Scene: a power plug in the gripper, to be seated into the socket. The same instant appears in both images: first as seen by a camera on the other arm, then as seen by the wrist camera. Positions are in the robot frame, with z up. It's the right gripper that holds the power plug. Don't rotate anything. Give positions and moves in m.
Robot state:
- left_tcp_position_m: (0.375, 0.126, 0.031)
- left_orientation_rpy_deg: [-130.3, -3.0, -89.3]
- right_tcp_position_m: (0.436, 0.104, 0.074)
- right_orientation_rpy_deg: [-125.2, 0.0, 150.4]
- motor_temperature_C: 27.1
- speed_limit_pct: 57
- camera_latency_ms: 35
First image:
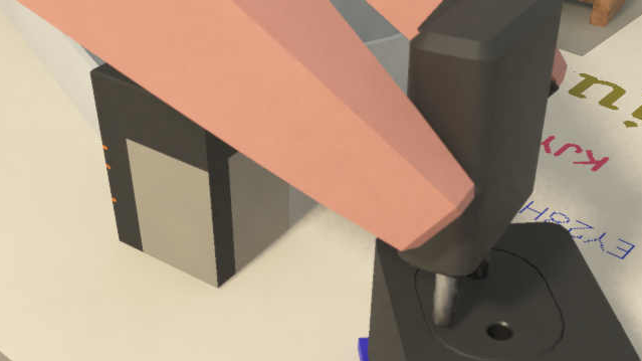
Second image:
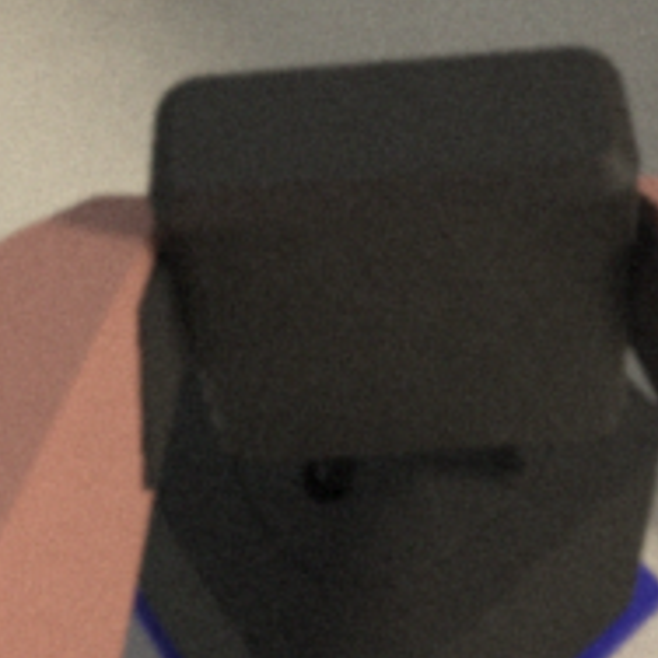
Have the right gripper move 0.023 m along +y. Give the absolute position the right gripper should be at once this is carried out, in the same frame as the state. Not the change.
(0.436, 0.127, 0.074)
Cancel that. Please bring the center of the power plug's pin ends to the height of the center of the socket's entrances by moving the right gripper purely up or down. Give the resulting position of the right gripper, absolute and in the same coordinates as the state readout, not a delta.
(0.436, 0.104, 0.073)
